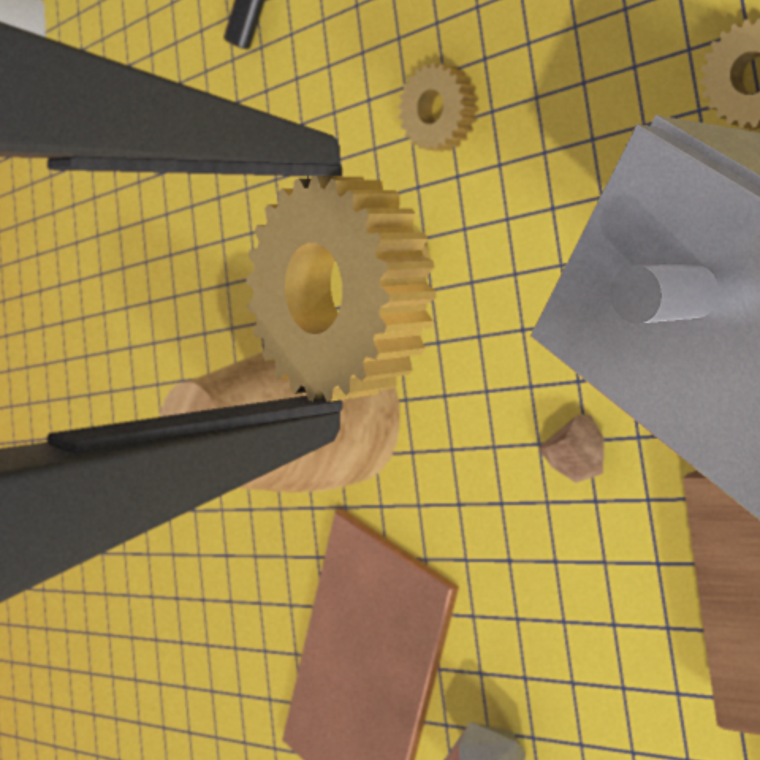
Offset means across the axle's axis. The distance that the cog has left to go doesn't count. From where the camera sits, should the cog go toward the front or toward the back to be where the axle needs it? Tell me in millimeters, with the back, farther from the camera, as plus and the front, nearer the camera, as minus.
-5.6 mm
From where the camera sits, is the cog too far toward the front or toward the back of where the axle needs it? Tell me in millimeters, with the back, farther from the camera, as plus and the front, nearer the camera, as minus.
+5.6 mm
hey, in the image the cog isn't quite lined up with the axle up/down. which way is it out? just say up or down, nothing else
up
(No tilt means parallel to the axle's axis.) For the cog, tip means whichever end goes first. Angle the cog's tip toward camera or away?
away
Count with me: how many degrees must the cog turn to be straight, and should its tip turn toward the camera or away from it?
5 degrees, away from the camera.
